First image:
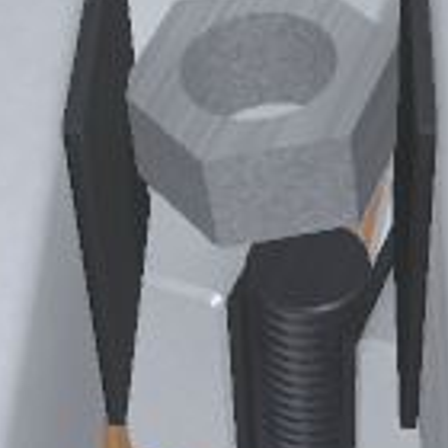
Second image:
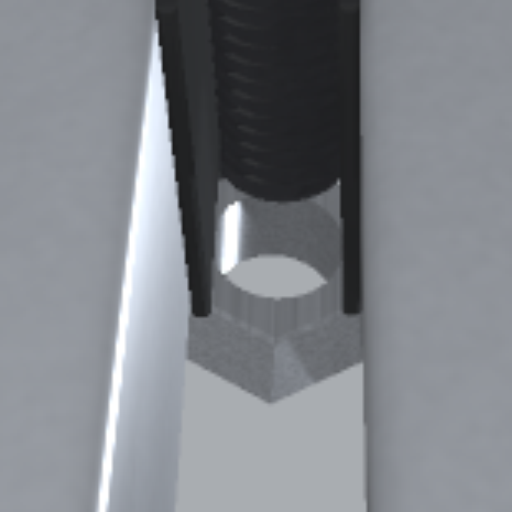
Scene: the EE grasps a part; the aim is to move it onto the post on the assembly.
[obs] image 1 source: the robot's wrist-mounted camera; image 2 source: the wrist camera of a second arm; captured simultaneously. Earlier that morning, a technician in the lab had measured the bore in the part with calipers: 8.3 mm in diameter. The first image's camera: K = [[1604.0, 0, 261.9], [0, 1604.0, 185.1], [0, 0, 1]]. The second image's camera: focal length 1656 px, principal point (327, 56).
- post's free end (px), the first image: (308, 261)
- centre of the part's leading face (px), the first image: (272, 155)
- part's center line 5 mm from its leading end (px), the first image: (262, 89)
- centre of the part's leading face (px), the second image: (277, 243)
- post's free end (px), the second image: (285, 153)
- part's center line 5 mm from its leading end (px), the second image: (274, 290)
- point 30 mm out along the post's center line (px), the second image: (299, 444)
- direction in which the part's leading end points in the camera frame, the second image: [0.07, -0.69, -0.72]
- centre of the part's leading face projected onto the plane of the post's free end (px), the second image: (270, 117)
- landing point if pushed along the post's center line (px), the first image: (277, 290)
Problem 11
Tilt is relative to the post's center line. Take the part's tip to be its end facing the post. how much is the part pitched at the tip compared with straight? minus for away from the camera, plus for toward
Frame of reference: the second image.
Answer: +2°
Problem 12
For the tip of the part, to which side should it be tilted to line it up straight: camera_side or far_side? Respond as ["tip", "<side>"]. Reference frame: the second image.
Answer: ["tip", "far_side"]
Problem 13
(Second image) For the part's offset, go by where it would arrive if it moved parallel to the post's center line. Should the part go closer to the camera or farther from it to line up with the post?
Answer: Closer
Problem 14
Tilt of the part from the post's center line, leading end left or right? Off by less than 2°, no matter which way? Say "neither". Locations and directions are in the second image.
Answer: right
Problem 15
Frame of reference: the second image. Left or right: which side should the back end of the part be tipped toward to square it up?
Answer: Right
